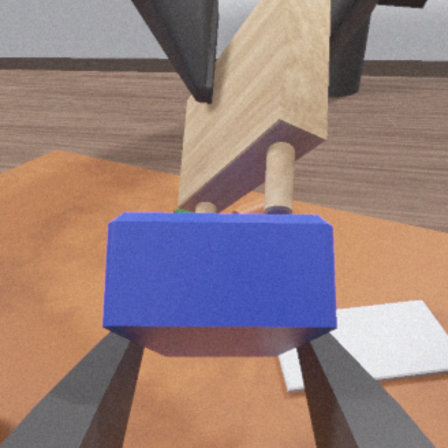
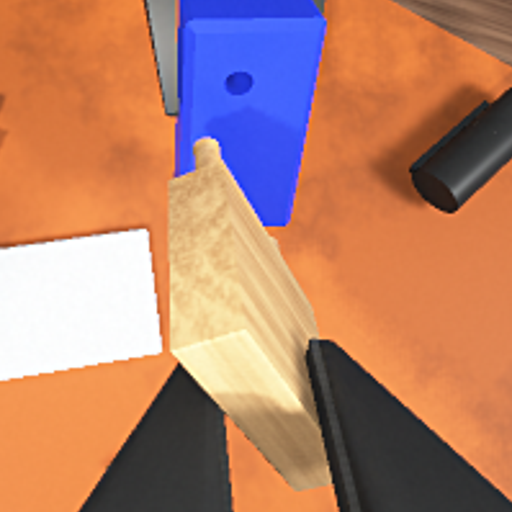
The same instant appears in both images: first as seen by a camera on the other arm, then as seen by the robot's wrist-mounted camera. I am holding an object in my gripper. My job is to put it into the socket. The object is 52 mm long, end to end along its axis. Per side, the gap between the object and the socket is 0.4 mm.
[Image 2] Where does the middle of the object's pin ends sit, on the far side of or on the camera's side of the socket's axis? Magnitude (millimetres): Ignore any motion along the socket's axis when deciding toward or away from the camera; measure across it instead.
Far side, 8 mm
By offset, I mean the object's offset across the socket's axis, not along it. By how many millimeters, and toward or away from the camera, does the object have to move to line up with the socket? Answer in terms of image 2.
8 mm toward the camera.
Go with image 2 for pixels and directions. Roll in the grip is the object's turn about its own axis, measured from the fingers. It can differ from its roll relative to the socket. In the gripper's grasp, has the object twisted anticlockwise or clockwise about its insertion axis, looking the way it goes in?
Anticlockwise
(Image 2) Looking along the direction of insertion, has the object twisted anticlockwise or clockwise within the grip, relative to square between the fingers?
anticlockwise
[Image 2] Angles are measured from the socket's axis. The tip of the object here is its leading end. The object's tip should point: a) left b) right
a
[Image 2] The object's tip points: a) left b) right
b
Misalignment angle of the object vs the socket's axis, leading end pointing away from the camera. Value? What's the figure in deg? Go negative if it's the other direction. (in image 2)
1.1
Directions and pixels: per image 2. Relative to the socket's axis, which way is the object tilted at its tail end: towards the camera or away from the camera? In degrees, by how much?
Towards, 1.1°
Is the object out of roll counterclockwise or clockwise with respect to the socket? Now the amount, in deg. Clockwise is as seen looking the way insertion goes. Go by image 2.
Counterclockwise, 28.1°
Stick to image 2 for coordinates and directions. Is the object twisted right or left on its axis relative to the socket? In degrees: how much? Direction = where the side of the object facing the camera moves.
Left, 28.1°
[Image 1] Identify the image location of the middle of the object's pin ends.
[234, 237]
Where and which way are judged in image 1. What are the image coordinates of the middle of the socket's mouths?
[235, 271]
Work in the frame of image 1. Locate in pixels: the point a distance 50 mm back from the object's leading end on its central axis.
[246, 61]
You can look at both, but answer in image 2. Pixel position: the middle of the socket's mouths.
[232, 143]
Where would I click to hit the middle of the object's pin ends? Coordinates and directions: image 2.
[237, 197]
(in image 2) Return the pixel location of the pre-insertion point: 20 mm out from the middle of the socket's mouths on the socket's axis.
[248, 200]
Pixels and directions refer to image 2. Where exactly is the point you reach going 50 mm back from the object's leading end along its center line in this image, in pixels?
[272, 412]
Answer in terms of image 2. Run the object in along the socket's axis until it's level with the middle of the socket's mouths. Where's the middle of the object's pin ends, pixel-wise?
[230, 166]
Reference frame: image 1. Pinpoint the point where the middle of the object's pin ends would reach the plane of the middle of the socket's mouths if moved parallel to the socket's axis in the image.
[234, 280]
